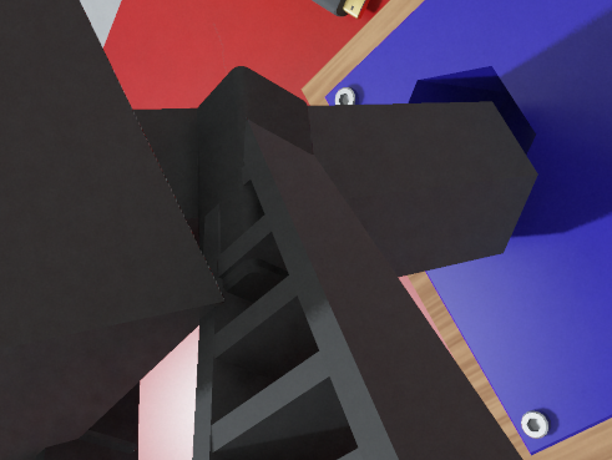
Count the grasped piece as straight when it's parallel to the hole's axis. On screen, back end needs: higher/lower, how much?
Higher, 3°

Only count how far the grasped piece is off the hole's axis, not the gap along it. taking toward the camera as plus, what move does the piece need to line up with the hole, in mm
-6 mm

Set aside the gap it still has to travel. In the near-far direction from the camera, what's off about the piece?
It's too near the camera.

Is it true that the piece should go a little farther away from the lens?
Yes

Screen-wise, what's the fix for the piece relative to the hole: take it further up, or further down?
Take it further up on the screen.

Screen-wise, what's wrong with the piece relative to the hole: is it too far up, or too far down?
It's too far down on the screen.

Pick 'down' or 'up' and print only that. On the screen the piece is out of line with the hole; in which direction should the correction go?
up

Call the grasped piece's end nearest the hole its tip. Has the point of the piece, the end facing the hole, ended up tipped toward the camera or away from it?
Toward the camera
